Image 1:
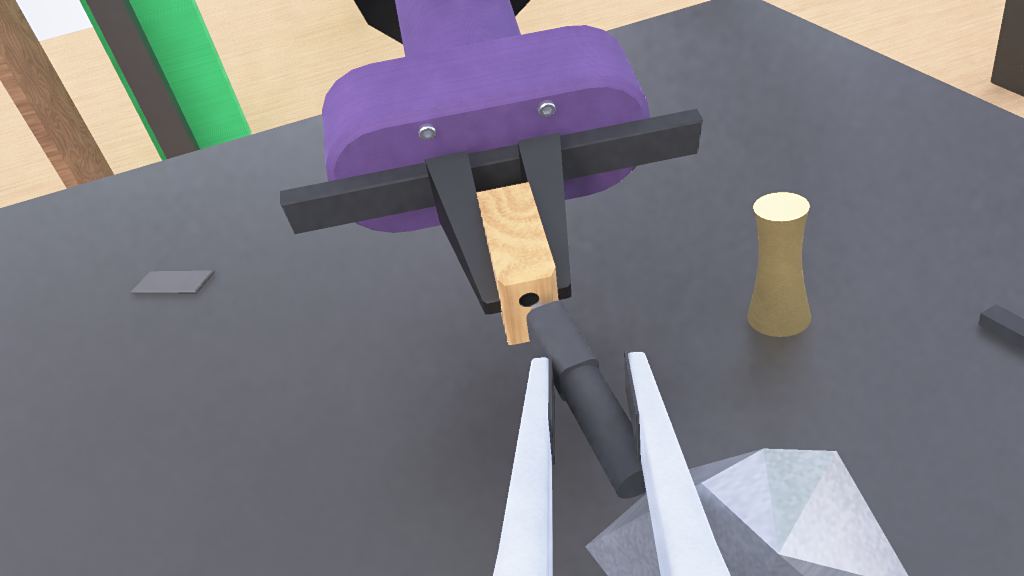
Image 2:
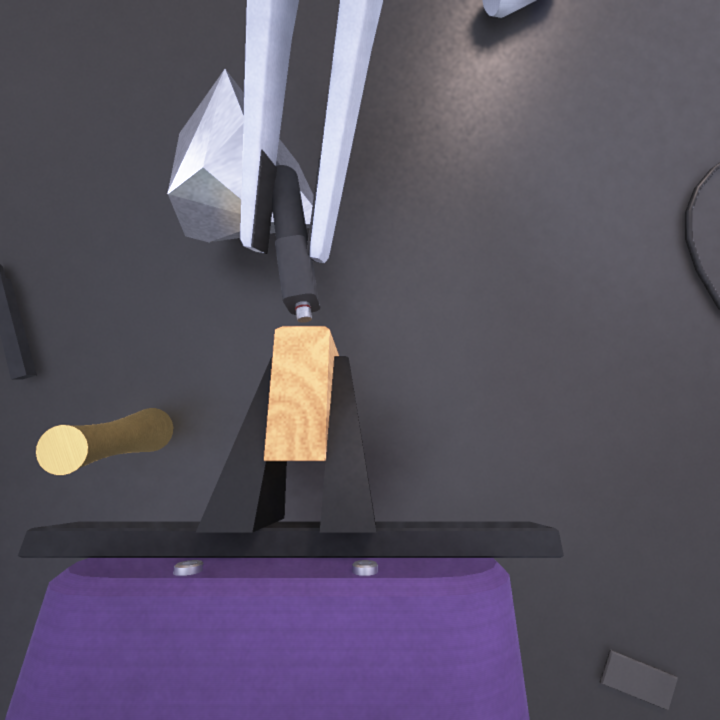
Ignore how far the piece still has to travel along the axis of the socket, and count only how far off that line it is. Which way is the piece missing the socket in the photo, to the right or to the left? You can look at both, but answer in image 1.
It's missing it to the right.
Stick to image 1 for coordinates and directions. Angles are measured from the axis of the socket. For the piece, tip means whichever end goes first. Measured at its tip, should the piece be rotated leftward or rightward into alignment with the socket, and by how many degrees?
Rightward, 11°
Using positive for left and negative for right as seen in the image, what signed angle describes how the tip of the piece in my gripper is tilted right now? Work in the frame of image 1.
11°
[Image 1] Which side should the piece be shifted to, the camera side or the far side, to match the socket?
The far side, 1 mm.
